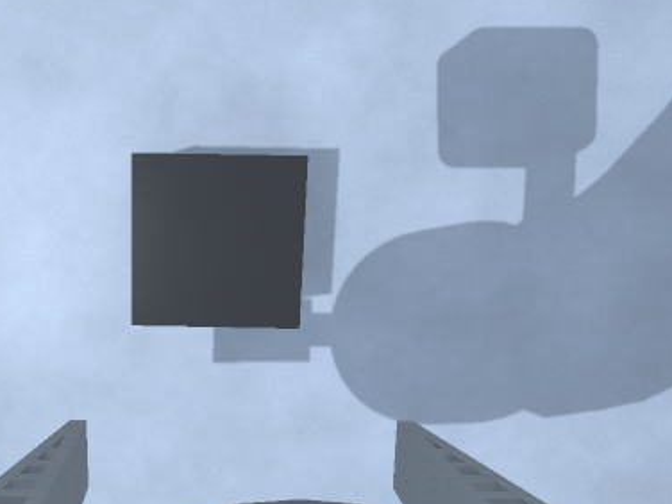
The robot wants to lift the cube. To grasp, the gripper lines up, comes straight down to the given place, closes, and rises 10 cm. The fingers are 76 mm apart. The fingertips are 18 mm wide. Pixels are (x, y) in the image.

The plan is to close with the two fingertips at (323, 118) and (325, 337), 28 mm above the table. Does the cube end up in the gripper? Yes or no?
No
